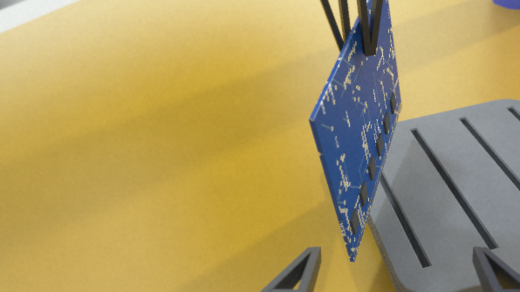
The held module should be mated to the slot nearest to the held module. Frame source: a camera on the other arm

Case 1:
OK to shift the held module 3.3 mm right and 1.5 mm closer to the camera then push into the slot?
No. Tilt the held module's rear end 3° right and 8° farther from the camera, pivoting on its bottom. Roll it 28° counterclockwise, as seen from its rear end. Then make that move, and push it straight in.
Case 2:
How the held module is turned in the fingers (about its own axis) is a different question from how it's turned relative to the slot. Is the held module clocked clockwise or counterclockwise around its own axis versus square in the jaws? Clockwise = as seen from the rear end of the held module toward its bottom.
Clockwise
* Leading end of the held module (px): (379, 174)
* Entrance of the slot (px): (389, 193)
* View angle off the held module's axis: 48°
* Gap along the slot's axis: 9.3 mm
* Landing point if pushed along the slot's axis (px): (381, 192)
